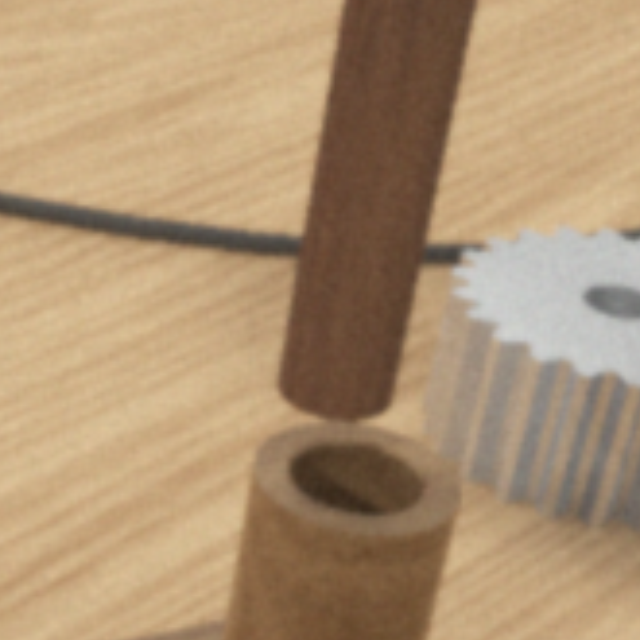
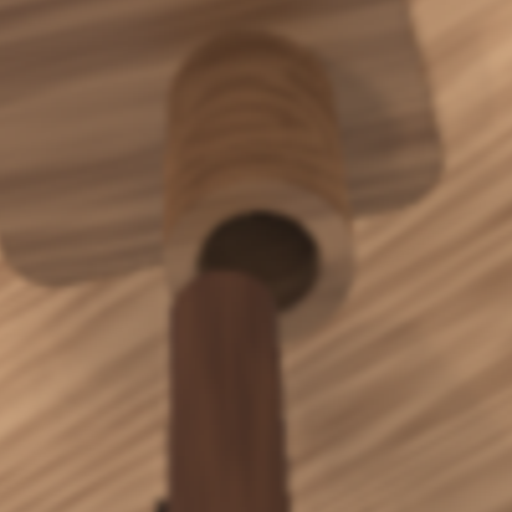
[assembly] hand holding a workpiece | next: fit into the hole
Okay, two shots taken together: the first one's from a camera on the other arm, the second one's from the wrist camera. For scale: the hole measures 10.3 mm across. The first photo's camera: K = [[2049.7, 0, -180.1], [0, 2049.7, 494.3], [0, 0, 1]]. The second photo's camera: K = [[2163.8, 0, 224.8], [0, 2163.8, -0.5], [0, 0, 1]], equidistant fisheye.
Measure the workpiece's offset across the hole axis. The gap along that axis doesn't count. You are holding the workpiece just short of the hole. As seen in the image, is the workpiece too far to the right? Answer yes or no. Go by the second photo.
No

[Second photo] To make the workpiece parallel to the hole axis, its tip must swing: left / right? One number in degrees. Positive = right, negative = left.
0.0
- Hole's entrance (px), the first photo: (356, 475)
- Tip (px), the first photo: (334, 391)
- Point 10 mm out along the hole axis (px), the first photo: (379, 366)
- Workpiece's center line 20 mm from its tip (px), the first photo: (381, 149)
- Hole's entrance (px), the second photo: (259, 265)
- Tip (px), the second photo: (223, 316)
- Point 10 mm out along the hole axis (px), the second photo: (263, 330)
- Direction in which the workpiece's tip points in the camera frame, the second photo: [-0.02, -0.41, 0.91]
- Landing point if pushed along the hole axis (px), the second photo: (222, 266)
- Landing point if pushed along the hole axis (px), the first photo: (317, 477)

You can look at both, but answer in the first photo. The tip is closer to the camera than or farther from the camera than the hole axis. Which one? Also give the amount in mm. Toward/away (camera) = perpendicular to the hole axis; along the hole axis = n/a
1.2 mm closer

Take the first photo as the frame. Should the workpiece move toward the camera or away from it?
away
